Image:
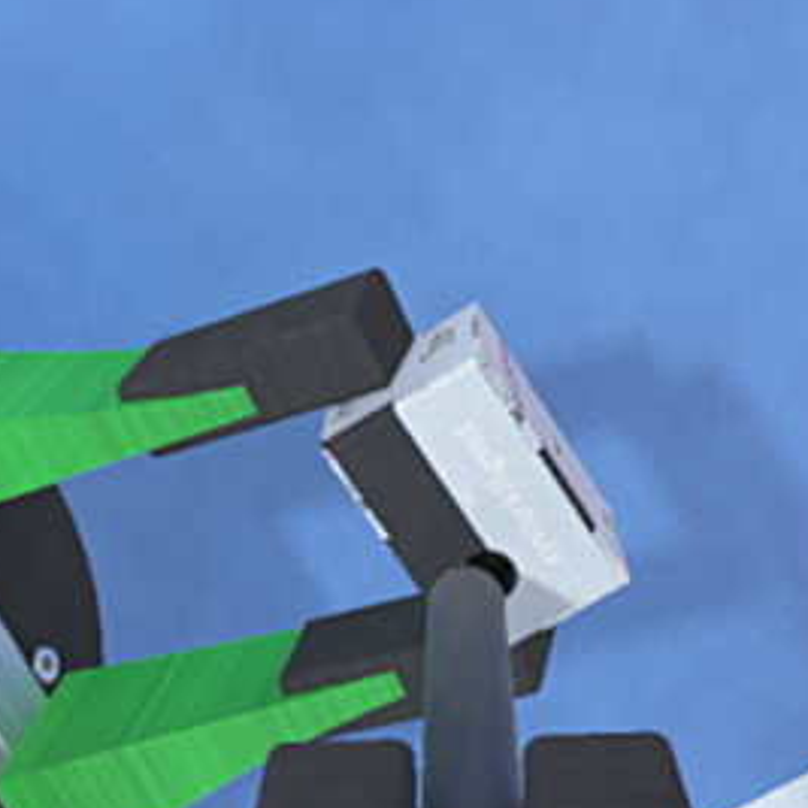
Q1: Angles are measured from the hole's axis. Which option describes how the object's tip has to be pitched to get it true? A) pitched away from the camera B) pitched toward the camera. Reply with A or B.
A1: B

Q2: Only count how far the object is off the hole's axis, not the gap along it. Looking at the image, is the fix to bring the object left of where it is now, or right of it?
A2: The fix is to bring it right.
